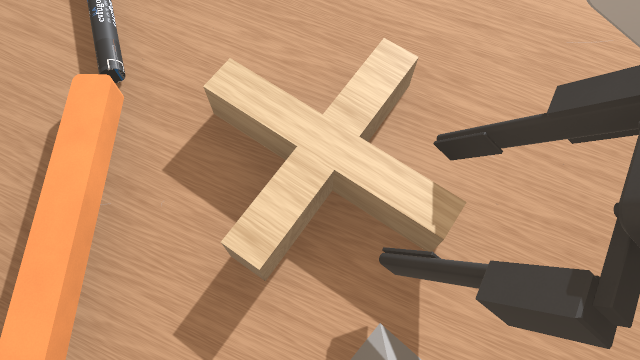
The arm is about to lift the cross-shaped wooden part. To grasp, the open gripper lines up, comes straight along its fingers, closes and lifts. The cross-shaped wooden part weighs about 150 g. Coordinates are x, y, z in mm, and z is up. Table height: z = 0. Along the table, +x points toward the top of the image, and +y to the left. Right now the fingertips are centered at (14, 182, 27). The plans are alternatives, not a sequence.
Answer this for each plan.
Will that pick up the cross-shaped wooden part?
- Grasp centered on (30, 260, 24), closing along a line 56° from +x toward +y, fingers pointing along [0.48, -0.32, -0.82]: Yes.
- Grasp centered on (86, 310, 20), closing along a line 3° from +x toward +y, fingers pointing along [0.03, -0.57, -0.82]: No.
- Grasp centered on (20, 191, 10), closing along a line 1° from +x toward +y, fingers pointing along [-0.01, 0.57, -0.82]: Yes.
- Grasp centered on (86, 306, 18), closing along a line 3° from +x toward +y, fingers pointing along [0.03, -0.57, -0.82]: No.
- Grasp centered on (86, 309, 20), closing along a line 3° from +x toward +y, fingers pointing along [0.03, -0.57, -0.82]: No.
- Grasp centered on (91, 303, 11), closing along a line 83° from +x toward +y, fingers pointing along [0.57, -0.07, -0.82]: No.
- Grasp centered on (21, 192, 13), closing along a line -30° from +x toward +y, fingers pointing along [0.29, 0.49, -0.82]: Yes.
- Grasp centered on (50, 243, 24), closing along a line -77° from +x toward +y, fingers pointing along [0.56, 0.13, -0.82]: No.
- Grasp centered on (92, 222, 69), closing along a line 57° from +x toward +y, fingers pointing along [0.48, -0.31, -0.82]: No.
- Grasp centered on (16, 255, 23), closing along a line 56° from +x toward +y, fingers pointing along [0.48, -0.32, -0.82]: Yes.
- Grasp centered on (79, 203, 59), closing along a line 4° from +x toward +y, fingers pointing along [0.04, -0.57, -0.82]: No.
